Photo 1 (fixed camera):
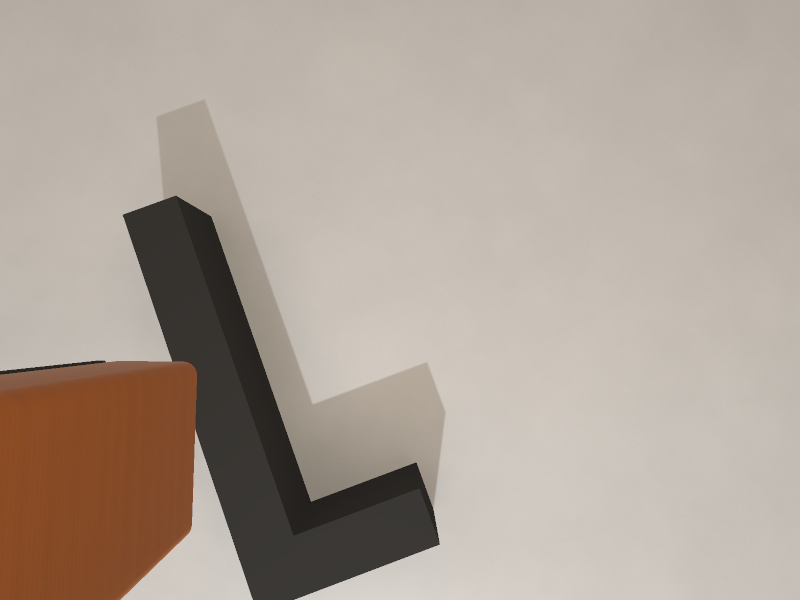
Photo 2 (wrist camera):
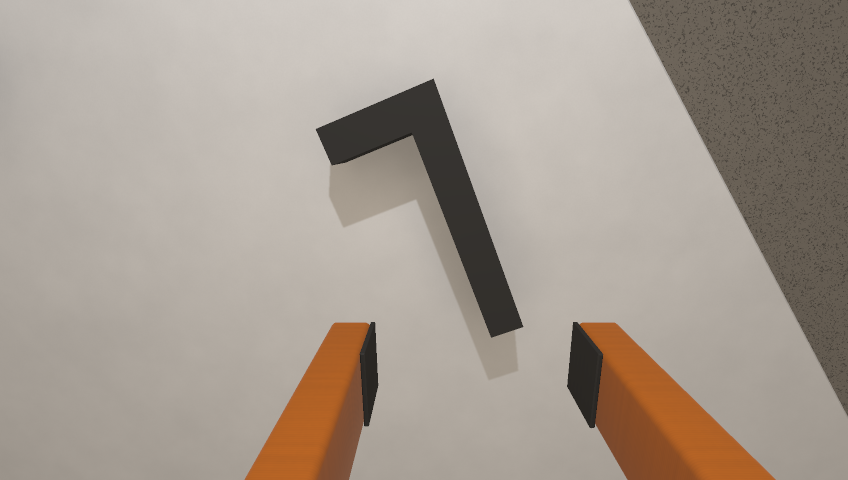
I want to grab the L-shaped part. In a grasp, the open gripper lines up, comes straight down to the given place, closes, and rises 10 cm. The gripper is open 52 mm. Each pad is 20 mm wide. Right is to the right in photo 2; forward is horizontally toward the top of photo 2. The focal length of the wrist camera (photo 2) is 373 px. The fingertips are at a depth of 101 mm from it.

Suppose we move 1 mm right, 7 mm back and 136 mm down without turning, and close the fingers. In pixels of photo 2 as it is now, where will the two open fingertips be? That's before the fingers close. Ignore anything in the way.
(411, 247) and (493, 246)

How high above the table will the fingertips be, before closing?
21 mm

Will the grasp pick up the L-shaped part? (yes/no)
no

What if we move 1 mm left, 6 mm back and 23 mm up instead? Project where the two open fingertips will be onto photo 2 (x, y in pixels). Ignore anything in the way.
(357, 435) and (600, 437)

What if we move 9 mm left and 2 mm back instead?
(343, 360) and (534, 360)

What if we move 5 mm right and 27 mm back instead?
(395, 438) and (576, 440)

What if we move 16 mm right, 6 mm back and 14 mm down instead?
(434, 346) and (603, 347)
